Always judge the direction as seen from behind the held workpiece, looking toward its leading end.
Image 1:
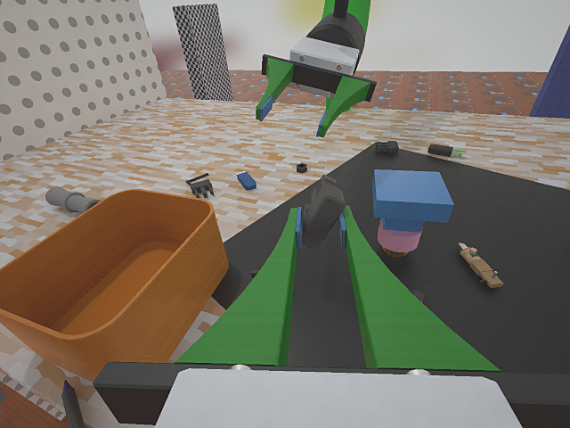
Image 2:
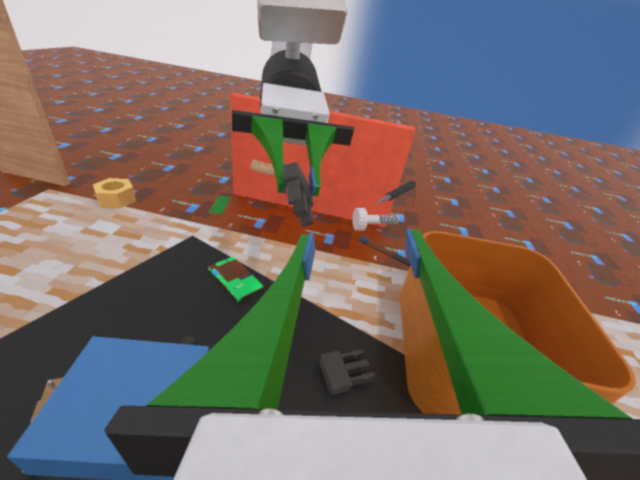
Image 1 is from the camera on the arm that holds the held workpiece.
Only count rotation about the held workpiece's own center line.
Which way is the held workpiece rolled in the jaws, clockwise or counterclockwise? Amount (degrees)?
clockwise, 31 deg
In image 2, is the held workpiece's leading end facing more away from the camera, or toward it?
toward
